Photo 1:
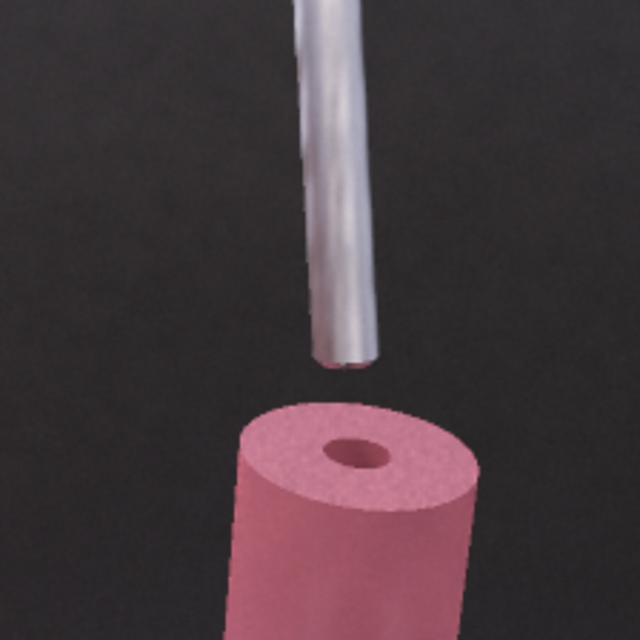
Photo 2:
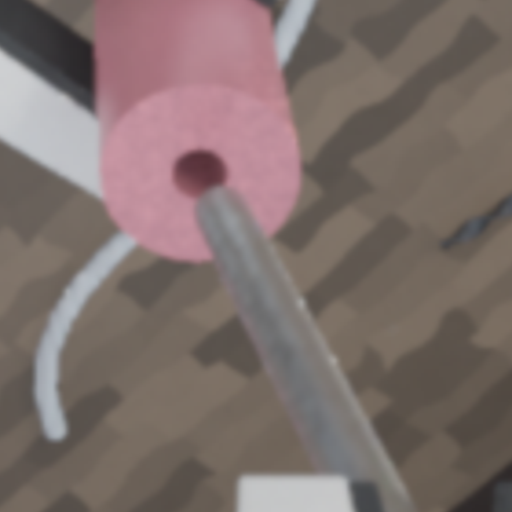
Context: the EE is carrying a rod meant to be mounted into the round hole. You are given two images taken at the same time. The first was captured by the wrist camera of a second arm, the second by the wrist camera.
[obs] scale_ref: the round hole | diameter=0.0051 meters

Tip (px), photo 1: (346, 362)
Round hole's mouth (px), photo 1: (357, 453)
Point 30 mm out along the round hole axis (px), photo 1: (396, 71)
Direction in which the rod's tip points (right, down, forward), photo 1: [0.08, 0.99, 0.14]
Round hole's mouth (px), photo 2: (199, 174)
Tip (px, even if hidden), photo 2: (218, 207)
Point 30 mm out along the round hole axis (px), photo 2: (223, 370)
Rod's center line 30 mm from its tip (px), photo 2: (329, 420)
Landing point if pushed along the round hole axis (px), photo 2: (213, 165)
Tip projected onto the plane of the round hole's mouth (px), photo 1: (337, 450)

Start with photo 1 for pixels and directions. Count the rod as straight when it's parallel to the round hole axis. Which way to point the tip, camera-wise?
Away from the camera.

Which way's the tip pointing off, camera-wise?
Toward the camera.

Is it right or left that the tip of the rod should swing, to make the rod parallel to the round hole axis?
Left

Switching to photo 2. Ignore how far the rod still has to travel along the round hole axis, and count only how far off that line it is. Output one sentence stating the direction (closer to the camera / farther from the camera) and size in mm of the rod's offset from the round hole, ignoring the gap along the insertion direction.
The rod is 0.7 mm closer to the camera.

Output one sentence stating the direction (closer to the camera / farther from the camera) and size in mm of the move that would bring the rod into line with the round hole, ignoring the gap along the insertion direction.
Move it 0.7 mm farther from the camera.
